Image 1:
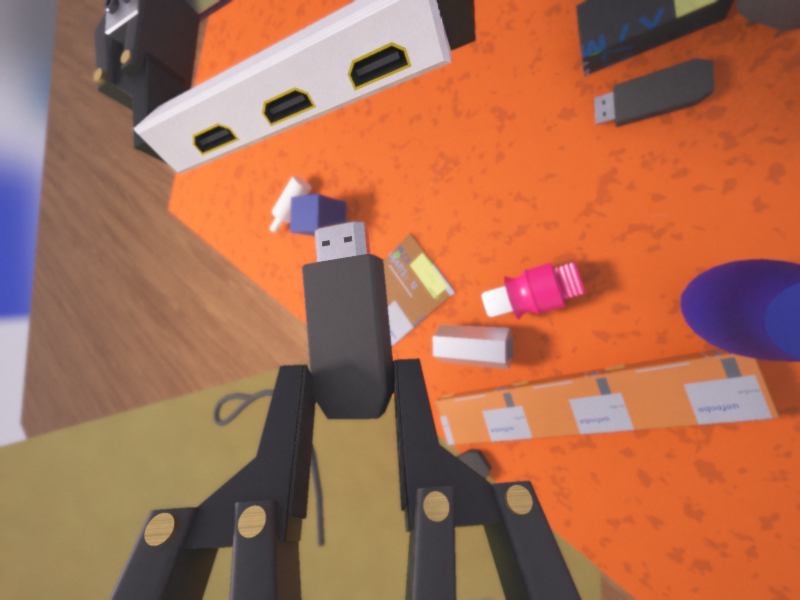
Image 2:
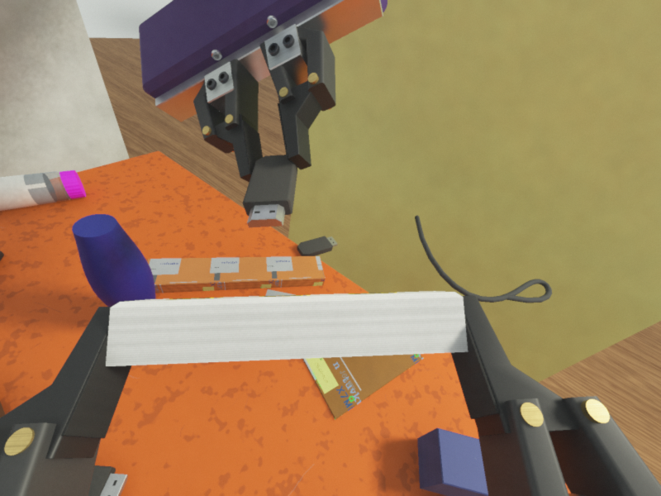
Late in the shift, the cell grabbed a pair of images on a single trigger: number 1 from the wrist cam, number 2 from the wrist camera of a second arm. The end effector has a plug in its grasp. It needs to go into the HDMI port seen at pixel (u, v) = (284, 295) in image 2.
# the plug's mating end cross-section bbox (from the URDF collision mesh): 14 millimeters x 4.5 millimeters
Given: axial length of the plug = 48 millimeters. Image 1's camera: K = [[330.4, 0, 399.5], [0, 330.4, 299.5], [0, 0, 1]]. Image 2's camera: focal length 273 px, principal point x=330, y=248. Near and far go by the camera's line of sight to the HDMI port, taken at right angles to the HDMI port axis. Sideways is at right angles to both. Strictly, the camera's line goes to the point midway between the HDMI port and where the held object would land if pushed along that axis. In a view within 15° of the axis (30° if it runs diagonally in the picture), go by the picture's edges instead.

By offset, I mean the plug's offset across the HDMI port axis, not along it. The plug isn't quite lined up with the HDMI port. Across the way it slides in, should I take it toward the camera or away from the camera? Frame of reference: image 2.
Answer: toward
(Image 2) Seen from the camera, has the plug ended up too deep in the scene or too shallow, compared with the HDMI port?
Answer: Too deep
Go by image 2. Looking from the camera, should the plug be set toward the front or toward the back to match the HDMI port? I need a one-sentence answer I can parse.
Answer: It should be set toward the front.
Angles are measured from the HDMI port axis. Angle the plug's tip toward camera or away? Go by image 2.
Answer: away
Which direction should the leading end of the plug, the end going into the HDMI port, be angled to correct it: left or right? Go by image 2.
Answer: right
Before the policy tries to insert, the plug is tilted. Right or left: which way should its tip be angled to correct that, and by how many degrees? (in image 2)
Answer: Right, 7 degrees
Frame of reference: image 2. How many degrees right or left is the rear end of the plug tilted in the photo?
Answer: 7° right.
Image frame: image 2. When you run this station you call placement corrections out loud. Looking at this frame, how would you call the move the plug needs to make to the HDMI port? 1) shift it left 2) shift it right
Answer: 2
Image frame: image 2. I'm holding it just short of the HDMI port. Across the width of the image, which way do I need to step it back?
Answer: To the right.
